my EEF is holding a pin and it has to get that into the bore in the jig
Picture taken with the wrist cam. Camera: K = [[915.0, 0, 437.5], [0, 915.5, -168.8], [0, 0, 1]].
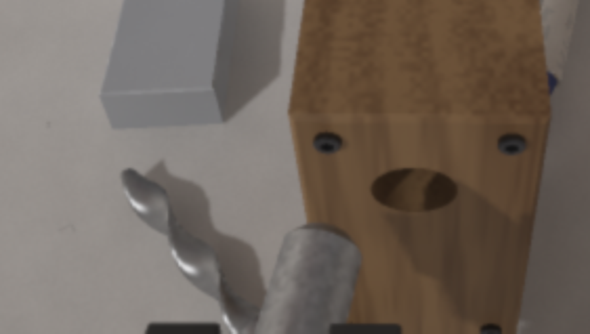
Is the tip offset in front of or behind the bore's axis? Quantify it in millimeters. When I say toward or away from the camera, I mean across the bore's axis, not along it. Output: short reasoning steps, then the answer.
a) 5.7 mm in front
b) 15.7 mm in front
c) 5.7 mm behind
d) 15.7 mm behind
Tip at (326, 235), bore at (414, 190)
Gap along the axis ≈ 15.2 mm
Pushed straight in, it lands at (336, 133)
Its miss has a component of 54.0 px toward the viewer
Scale that way ≈ 3.45 px/mm
Offset = 54.0 / 3.45 = 15.7 mm
Answer: b

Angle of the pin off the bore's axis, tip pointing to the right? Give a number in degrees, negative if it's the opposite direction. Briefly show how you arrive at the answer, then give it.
Tip at (326, 235)
10 mm back along its center line: (305, 312)
If it were straight, that would be at (318, 313)
The difference has a component of 13.9 px to the left
At about 7.99 px/mm, that's 13.9 / 7.99 = 1.7 mm
Its rear end leans asin(1.7 / 10) = 10° that way, so its tip points to the right
Answer: 10

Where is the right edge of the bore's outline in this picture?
(457, 192)

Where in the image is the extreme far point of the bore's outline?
(411, 211)

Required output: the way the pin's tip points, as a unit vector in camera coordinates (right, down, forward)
[0.18, -0.64, 0.75]

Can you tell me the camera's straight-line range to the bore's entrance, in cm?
15.6 cm

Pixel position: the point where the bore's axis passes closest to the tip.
(411, 289)
